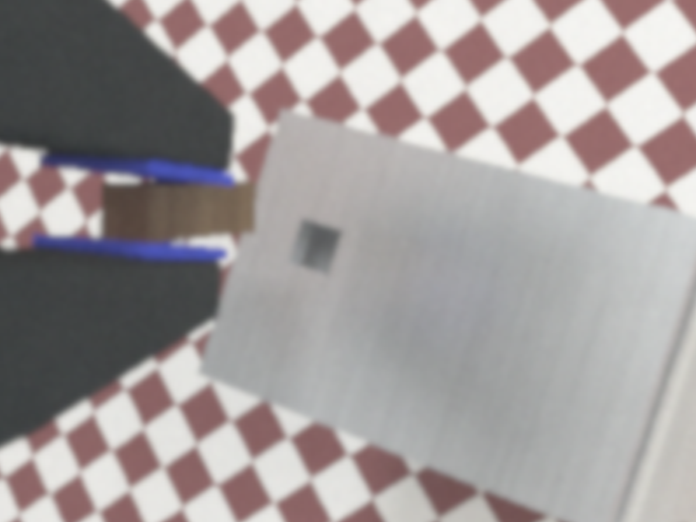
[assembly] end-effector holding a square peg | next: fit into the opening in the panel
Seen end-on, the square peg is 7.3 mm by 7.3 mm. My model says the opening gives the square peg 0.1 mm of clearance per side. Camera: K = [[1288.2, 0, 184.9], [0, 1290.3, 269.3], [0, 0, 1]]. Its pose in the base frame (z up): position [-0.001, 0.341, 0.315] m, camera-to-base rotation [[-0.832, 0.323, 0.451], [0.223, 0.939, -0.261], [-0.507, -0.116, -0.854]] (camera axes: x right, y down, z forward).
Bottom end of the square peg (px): (233,205)
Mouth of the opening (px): (315,246)
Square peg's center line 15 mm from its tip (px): (179,209)
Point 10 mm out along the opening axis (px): (288,238)
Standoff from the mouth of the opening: 27 mm
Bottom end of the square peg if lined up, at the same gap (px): (237,222)
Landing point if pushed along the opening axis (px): (311,231)

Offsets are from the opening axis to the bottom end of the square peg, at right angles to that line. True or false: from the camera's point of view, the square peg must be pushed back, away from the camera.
False

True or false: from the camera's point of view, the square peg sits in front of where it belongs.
False

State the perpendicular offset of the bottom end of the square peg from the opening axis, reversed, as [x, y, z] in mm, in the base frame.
[0.0, 2.6, 0.0]

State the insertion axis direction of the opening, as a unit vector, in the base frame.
[0.00, 0.00, -1.00]

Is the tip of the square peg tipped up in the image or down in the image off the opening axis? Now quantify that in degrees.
11° up

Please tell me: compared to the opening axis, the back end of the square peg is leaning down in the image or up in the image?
Down

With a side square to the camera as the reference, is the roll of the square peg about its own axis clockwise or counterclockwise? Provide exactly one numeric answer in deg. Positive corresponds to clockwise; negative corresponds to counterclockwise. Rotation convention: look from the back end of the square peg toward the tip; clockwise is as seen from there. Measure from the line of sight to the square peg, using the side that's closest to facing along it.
8
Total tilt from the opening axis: 11°
